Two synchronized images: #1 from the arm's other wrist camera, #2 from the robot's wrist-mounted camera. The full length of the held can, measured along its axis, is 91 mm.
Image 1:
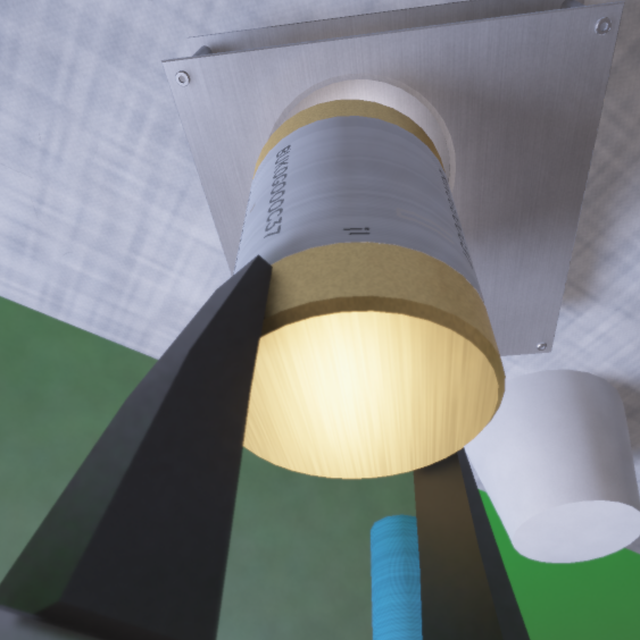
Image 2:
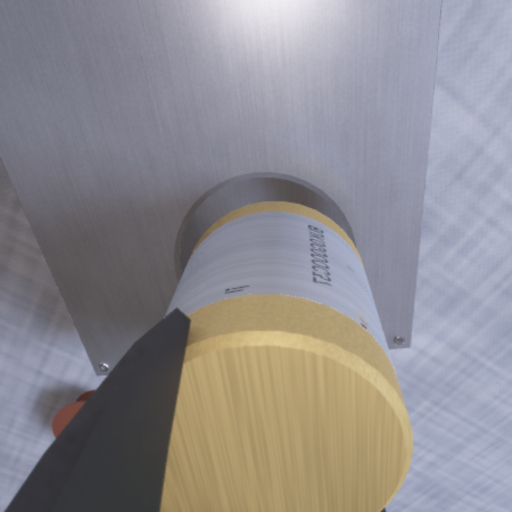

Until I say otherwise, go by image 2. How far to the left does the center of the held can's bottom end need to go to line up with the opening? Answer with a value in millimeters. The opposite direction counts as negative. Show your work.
Leading end at [275, 292], opening at [265, 267]
Gap along the axis ≈ 16.8 mm
Pushed straight in, it lands at [275, 270]
Its miss has a component of 9.4 px to the right
Scale that way ≈ 2.56 px/mm
Offset = 9.4 / 2.56 = 3.7 mm
So: +3.7
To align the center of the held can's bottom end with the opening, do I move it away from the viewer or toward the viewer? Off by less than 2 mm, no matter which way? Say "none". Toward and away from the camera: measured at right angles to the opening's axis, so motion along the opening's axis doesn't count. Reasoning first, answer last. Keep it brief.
Image 2: leading end at [275, 292], opening at [265, 267]
Image 1: leading end at [349, 195], opening at [359, 179]
Let g be the gap along the axis, d the offset away from image 2's camera, and s the offset to the right in image 2
s ≈ 3.7 mm
In image 2 it looks 8.8 mm out along the axis: 0.45 g + 0.89 d - 0.02 s = 8.8
In image 1 it looks 5.3 mm out along the axis: 0.4 g - 0.92 d - 0.02 s = 5.3
Solving: g = 16.8 mm, d = 1.5 mm
So: none
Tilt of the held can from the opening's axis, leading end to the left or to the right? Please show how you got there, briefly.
Leading end at [275, 292]
50 mm back along its center line: [271, 365]
If it were straight, that would be at [276, 378]
The difference has a component of 5.4 px to the left
At about 3.43 px/mm, that's 5.4 / 3.43 = 1.6 mm
Its tail end leans asin(1.6 / 50) = 2° that way, so its leading end points to the right
So: right
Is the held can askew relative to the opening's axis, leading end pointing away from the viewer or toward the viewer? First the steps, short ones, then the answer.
Leading end at [275, 292]
50 mm back along its center line: [271, 365]
If it were straight, that would be at [276, 378]
The difference has a component of 12.4 px toward the viewer
At about 2.69 px/mm, that's 12.4 / 2.69 = 4.6 mm
Its tail end leans asin(4.6 / 50) = 5° that way, so its leading end points away from the viewer
So: away
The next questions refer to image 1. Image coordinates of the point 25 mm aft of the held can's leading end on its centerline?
[351, 238]
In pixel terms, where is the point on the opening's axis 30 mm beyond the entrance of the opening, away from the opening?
[360, 217]
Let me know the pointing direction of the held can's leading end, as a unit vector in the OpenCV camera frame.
[-0.03, -0.74, 0.67]
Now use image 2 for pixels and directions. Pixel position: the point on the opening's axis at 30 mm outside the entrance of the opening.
[265, 308]
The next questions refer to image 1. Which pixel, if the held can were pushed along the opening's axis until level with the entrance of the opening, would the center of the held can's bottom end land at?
[349, 175]
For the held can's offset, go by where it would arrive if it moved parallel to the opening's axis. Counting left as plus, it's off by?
3.6 mm
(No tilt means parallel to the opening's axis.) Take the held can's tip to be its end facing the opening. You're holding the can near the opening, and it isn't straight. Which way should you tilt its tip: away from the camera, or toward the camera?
away
